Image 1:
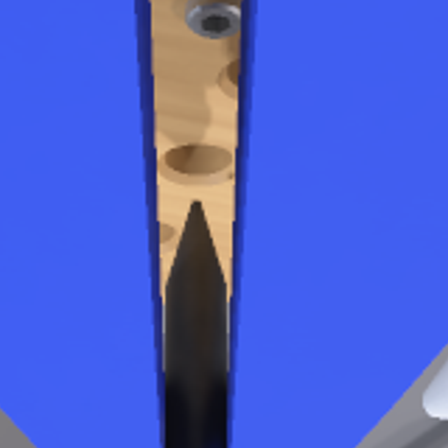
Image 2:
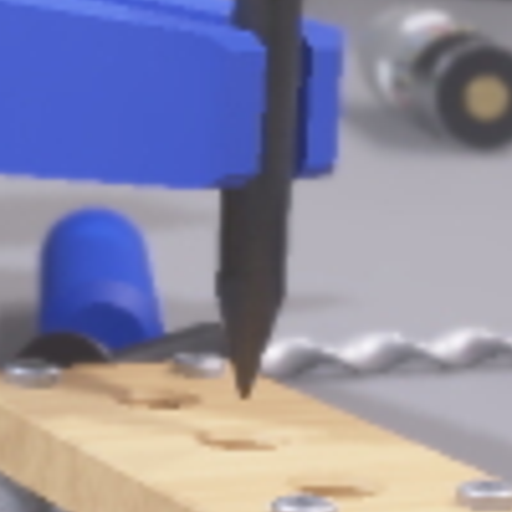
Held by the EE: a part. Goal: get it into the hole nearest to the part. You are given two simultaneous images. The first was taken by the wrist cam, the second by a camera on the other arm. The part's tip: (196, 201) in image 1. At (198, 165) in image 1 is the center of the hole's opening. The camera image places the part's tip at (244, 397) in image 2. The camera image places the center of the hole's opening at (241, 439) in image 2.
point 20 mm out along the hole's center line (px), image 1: (198, 367)
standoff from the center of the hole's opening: 3.5 mm
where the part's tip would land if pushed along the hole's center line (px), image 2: (241, 440)
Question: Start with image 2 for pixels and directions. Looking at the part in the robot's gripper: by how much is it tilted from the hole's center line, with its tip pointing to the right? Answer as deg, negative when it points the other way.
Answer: 0
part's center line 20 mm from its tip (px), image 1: (196, 405)
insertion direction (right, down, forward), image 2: [-0.07, 0.99, 0.11]
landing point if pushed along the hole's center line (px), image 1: (196, 167)
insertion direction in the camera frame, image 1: [0.00, -0.98, 0.22]
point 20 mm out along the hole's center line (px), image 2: (255, 195)
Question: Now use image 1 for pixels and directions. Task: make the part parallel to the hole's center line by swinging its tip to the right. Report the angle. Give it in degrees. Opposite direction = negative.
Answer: 0
